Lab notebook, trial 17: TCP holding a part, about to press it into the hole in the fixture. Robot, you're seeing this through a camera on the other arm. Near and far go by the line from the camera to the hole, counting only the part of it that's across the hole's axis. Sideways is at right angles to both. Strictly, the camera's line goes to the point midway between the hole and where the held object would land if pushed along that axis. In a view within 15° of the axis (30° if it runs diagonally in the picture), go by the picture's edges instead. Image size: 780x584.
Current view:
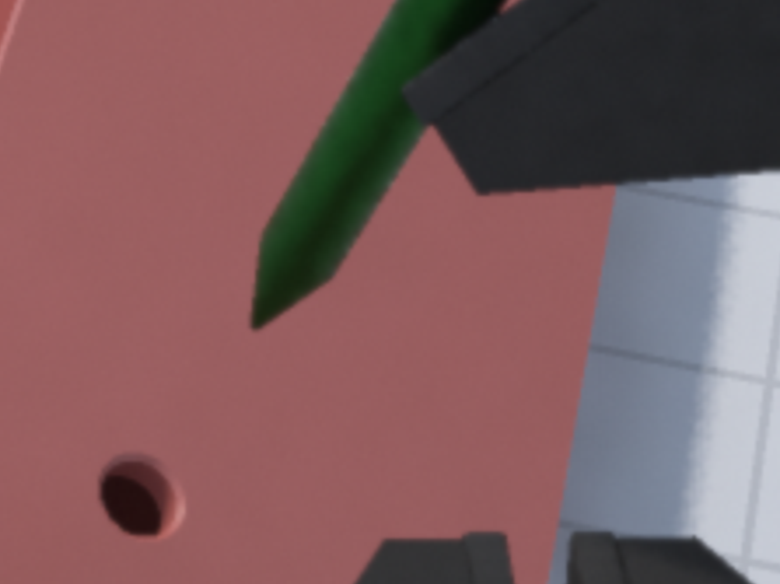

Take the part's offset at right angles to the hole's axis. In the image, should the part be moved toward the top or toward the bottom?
Bottom
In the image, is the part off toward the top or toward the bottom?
Top
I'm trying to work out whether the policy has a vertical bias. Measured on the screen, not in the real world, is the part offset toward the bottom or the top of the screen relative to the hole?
Top
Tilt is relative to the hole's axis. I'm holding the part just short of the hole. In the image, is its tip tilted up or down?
Down
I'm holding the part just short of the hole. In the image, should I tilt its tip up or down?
Up
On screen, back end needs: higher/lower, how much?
Lower, 9°
